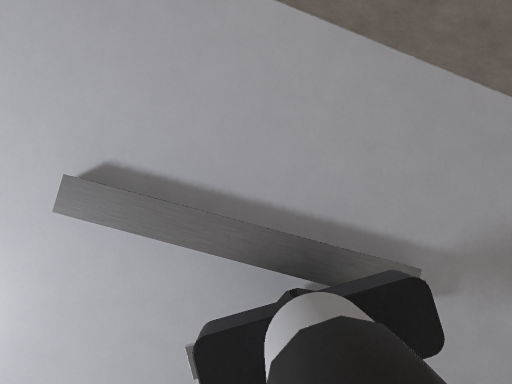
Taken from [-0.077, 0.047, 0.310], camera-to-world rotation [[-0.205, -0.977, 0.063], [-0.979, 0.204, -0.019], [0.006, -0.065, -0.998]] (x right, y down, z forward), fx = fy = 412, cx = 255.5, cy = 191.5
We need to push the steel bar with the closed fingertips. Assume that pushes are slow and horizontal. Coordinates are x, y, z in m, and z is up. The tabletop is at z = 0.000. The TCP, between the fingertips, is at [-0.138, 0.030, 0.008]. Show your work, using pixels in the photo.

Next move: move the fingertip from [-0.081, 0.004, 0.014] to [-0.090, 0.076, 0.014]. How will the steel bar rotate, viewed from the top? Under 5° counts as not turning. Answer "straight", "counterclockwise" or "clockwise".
Center of mass: [237, 239]
Path: [312, 212] to [216, 244]
Looking along the push, its line passes 0.002 m right of the center of mass.
That leaves almost no lever to turn it.
Answer: straight
